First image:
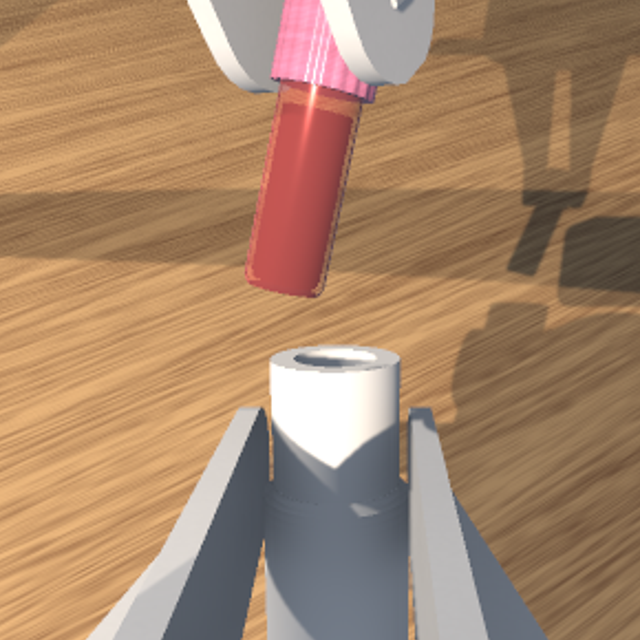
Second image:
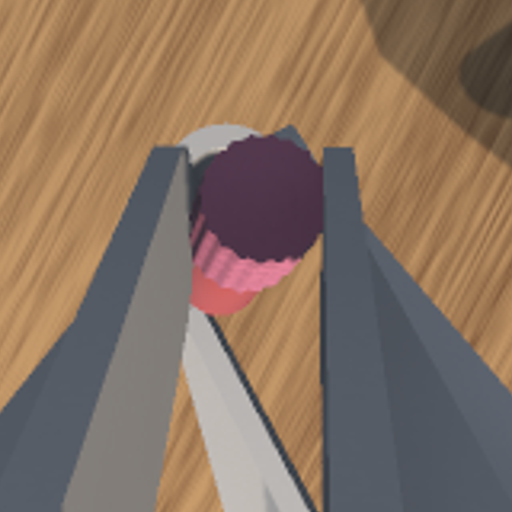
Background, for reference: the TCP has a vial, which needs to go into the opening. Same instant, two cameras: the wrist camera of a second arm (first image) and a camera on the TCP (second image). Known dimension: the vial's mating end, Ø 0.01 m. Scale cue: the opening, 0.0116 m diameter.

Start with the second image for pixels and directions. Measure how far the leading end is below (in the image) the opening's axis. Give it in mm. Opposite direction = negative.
+12.6
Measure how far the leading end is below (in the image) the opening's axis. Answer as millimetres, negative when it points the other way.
+12.6
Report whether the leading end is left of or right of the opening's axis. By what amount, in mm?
Right, 0.2 mm
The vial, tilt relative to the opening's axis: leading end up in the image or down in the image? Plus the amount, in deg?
Down, 6.4 degrees
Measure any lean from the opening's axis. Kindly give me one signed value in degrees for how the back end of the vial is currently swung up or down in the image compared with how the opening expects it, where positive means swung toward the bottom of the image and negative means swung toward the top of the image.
-6.4°
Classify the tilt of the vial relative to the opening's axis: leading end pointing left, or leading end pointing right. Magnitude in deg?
Left, 10.5 degrees
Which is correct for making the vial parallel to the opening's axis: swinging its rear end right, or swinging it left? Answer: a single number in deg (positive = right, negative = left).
-10.5
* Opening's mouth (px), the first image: (335, 357)
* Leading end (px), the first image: (283, 288)
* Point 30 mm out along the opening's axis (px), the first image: (333, 136)
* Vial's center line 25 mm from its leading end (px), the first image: (323, 83)
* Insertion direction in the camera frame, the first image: [0.00, 0.98, 0.20]
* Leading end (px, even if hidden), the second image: (218, 276)
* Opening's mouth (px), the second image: (224, 189)
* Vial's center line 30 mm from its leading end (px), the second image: (252, 220)
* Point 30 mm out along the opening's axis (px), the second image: (206, 149)
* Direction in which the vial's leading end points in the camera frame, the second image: [-0.17, 0.34, 0.92]
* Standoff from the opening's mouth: 11.2 mm
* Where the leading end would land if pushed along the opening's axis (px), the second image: (225, 283)
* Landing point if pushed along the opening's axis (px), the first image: (285, 376)
